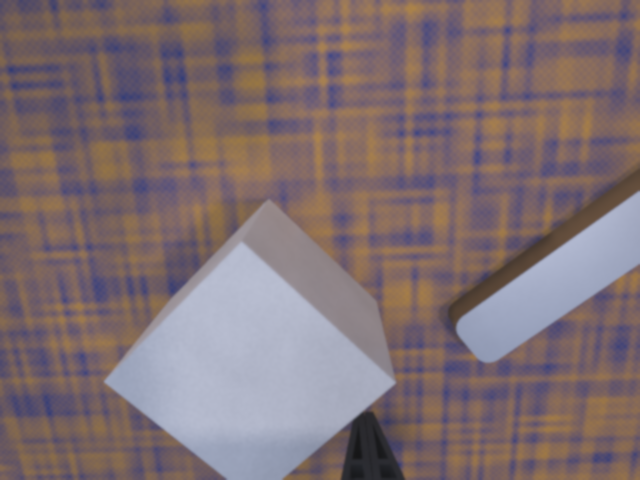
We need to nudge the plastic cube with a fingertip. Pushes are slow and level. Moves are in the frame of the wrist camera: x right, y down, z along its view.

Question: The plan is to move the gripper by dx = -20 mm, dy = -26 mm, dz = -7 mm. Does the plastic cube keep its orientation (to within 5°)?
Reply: Yes.

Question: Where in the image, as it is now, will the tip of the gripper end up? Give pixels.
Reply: [301, 352]
